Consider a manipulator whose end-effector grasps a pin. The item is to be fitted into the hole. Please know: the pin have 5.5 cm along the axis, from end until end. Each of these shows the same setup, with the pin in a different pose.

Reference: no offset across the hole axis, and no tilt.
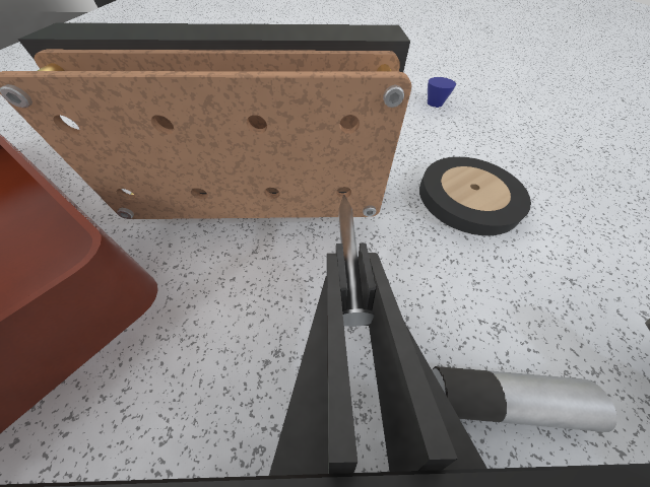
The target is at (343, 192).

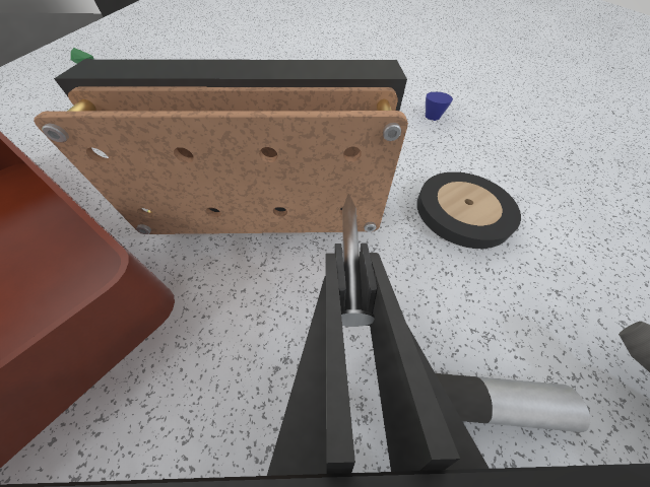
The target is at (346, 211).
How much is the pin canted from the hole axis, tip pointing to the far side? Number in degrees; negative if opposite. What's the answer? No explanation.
0
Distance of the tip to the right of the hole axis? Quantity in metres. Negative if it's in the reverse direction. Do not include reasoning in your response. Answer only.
0.0019
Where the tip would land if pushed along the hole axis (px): (348, 192)
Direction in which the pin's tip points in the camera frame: [0.02, -0.80, 0.60]

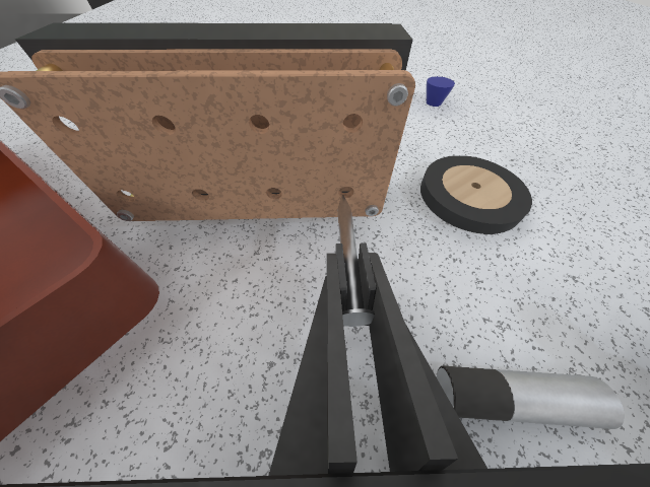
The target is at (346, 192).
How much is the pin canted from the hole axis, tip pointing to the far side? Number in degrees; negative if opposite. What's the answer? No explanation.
0
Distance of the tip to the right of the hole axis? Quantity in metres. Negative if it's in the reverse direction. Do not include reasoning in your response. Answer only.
-0.0017
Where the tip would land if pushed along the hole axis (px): (342, 193)
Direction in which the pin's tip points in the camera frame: [-0.04, -0.79, 0.62]

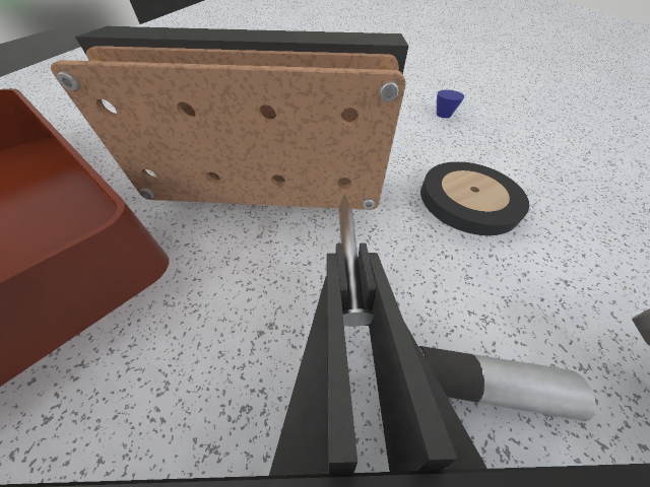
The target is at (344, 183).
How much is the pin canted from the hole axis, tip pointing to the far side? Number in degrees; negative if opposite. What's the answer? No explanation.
-3
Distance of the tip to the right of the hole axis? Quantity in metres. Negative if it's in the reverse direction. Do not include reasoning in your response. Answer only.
-0.0001
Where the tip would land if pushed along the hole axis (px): (344, 179)
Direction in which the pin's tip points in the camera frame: [-0.02, -0.79, 0.61]

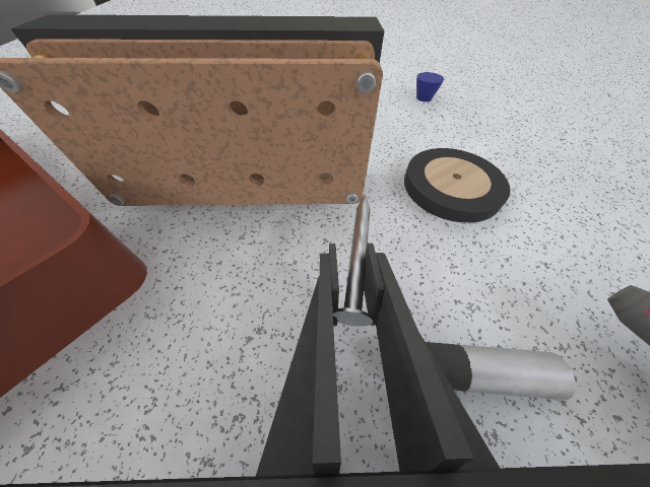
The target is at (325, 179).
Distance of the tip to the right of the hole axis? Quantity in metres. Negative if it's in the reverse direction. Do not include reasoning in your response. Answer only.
0.0167
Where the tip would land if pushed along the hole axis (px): (362, 179)
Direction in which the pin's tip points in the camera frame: [0.16, -0.79, 0.59]
